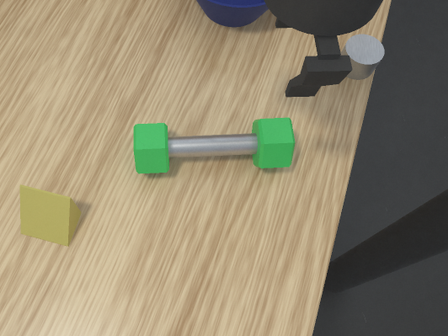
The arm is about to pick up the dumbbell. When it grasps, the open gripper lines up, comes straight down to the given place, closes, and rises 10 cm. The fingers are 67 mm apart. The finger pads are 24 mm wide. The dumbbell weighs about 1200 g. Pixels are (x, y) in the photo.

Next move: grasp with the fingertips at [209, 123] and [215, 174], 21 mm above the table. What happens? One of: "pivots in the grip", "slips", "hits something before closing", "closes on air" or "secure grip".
secure grip
